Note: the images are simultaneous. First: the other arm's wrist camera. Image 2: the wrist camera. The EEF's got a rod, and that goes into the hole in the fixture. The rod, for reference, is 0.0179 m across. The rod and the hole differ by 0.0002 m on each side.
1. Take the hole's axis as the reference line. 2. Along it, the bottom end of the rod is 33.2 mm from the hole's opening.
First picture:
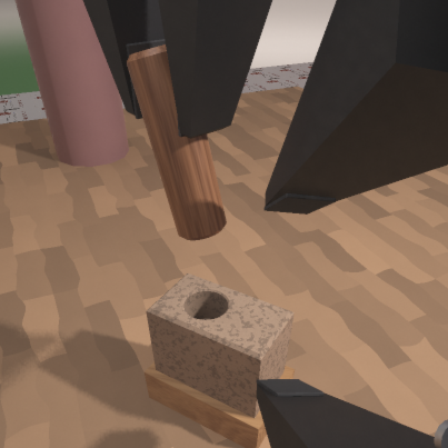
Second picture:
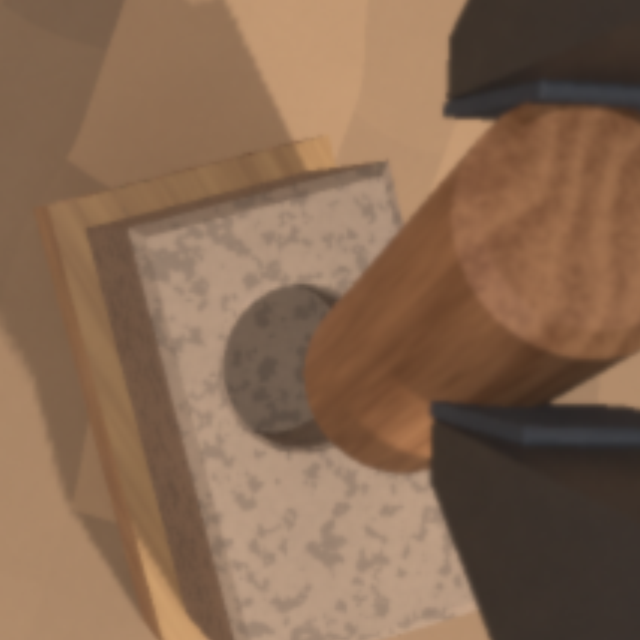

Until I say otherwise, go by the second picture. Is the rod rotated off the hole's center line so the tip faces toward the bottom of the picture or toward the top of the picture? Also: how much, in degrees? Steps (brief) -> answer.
Tip at (395, 381)
50 mm back along its center line: (566, 239)
If it were straight, that would be at (609, 440)
The difference has a component of 199.4 px toward the top of the picture
At about 14.88 px/mm, that's 199.4 / 14.88 = 13.4 mm
Its back end leans asin(13.4 / 50) = 16° that way, so its tip points toward the bottom of the picture
Final answer: Down, 16 degrees
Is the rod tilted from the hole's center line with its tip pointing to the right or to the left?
Right
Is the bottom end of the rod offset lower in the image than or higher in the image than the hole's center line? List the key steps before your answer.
Tip at (395, 381), hole at (304, 366)
Gap along the axis ≈ 33.2 mm
Pushed straight in, it lands at (309, 357)
Its miss has a component of 8.4 px toward the top of the picture
Scale that way ≈ 9.0 px/mm
Offset = 8.4 / 9.0 = 0.9 mm
Final answer: Higher
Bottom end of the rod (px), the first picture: (203, 231)
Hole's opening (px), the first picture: (206, 303)
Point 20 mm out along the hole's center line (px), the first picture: (204, 263)
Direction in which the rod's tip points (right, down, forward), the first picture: [0.22, 0.80, 0.56]
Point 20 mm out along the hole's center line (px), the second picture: (352, 380)
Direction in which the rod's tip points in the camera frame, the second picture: [-0.16, 0.17, 0.97]
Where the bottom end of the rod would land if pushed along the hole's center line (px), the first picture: (205, 302)
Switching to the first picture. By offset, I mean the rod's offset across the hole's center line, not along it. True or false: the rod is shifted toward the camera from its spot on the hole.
False
